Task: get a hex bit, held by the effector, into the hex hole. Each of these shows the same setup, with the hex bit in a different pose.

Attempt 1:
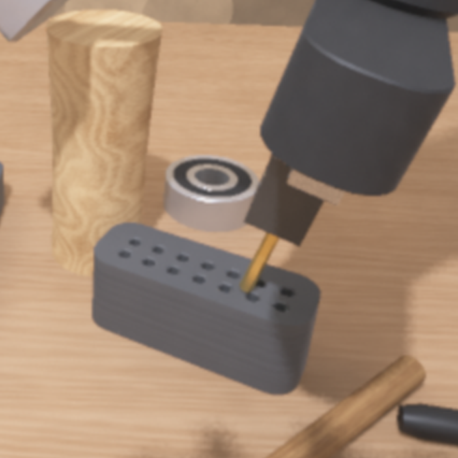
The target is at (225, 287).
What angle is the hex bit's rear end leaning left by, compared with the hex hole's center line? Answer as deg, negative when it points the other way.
-15
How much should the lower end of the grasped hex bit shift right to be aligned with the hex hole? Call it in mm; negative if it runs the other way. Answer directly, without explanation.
-6
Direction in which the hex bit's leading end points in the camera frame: [-0.28, 0.83, 0.48]

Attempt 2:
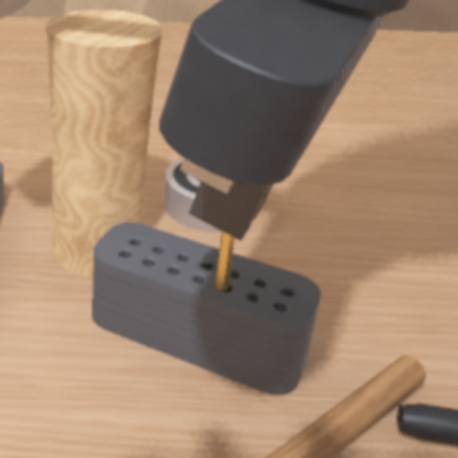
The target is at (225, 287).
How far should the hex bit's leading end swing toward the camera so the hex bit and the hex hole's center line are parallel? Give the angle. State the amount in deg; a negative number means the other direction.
0
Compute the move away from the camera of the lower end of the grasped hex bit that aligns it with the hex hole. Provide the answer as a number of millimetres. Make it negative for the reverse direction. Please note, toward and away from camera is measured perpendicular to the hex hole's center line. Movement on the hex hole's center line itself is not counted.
1
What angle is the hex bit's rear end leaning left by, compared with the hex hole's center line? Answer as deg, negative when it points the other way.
0
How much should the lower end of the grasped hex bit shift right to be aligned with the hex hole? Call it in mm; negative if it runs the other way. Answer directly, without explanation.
1
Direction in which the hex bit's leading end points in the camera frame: [-0.02, 0.89, 0.45]

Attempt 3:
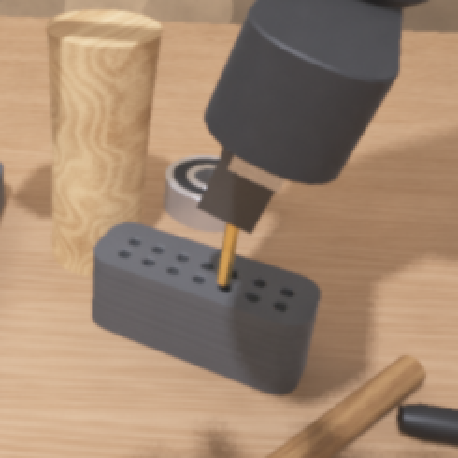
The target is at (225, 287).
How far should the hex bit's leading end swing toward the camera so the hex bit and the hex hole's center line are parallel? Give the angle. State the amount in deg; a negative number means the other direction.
-1
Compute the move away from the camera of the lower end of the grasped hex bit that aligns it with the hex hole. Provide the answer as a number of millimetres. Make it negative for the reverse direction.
3
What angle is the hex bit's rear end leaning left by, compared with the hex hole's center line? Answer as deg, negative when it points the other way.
-2
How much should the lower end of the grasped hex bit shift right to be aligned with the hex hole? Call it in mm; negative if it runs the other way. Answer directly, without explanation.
1
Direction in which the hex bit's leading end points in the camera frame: [-0.06, 0.89, 0.45]

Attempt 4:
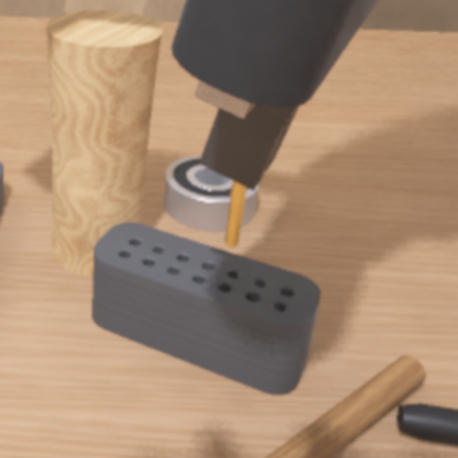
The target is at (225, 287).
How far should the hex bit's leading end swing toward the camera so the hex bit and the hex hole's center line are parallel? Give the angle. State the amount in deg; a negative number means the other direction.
0
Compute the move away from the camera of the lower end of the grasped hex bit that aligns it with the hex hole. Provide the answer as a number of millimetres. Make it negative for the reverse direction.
0
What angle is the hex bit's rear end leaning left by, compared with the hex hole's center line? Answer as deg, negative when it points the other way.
0
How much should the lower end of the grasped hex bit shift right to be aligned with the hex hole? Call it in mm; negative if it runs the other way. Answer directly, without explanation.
0
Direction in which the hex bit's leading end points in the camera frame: [-0.02, 0.89, 0.45]

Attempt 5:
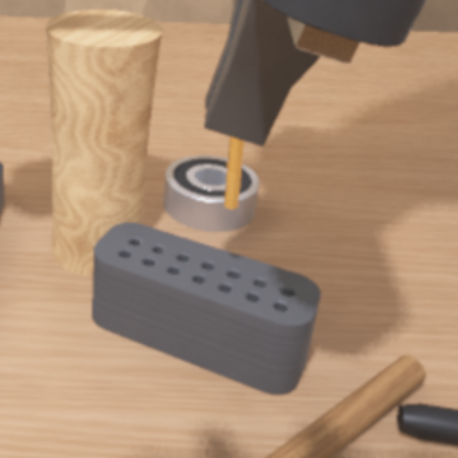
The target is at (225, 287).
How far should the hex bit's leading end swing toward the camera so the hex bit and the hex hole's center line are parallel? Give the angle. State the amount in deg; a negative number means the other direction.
0
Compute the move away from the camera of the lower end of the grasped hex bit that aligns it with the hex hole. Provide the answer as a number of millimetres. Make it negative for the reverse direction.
-3
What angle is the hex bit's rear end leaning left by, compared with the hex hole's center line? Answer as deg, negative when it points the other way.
2
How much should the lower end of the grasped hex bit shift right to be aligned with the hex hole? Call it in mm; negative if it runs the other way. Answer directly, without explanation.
2
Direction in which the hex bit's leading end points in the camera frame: [0.01, 0.90, 0.44]

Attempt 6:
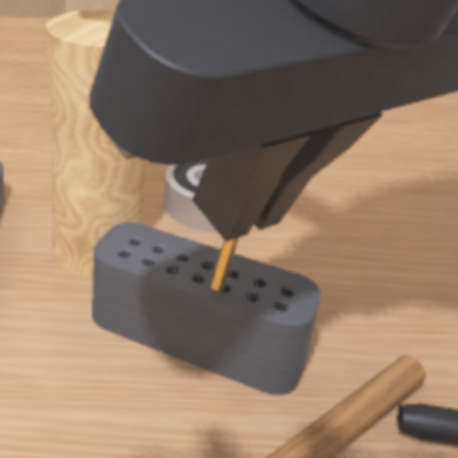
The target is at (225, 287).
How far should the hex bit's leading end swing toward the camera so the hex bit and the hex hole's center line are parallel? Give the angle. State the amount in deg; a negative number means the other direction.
2
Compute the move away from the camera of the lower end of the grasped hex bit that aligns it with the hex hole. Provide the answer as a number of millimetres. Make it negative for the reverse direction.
3
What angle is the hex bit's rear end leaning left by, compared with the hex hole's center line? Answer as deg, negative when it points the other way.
-7
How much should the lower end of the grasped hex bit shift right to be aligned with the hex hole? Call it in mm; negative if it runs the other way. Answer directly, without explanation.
3
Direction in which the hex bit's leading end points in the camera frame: [-0.14, 0.85, 0.50]

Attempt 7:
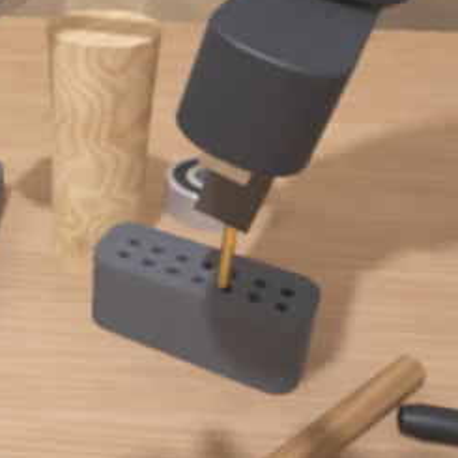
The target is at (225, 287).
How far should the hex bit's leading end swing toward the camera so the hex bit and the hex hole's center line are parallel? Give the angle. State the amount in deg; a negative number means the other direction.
-4
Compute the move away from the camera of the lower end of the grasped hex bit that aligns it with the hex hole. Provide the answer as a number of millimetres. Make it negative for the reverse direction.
0
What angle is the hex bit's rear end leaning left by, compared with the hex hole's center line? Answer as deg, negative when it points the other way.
-1
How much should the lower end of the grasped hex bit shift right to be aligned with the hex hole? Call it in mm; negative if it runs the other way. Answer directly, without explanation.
1
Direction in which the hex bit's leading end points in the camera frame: [-0.06, 0.92, 0.39]
